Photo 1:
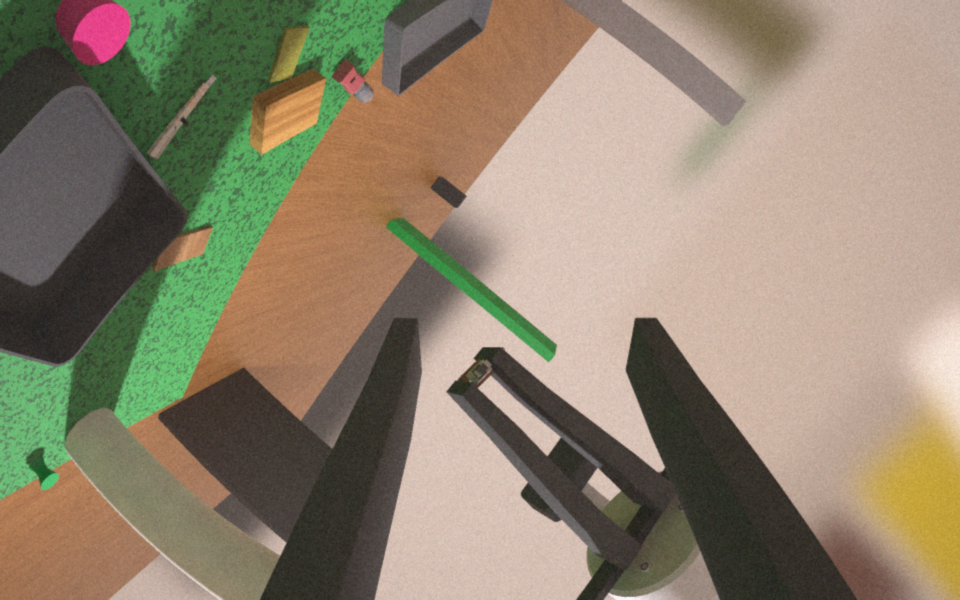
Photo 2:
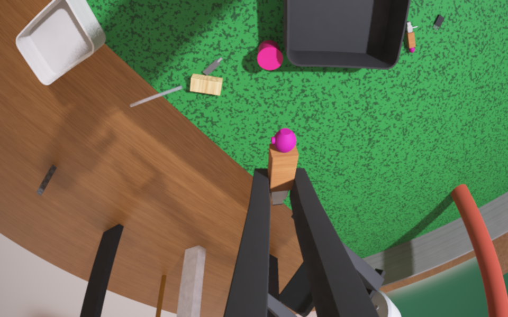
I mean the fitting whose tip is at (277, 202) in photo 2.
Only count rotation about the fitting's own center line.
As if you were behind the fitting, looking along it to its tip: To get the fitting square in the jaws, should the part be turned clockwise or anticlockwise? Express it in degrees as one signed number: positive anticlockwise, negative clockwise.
-6.7
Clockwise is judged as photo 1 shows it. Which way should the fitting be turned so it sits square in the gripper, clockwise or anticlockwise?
Anticlockwise
